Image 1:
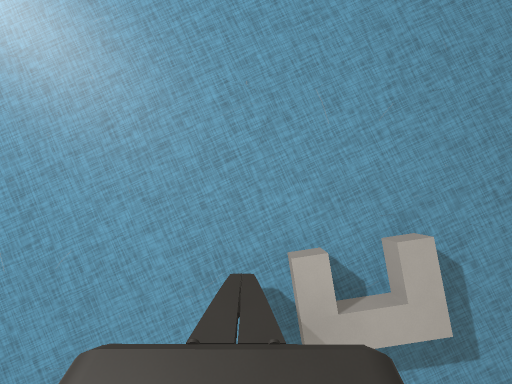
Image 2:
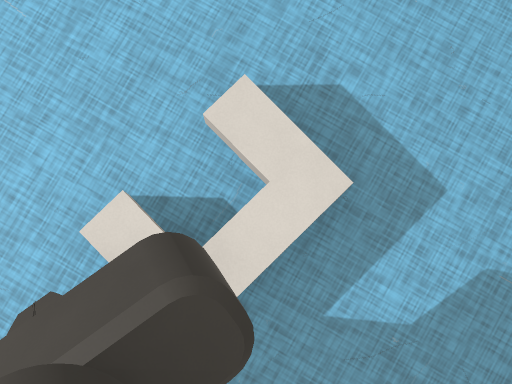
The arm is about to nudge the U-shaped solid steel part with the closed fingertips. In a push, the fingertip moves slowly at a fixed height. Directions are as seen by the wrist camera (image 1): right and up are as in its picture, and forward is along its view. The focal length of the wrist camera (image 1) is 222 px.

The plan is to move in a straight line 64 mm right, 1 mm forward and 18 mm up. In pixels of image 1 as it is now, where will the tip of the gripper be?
(339, 248)

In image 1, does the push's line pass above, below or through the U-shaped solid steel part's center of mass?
Above it

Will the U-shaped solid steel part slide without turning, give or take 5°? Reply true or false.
false
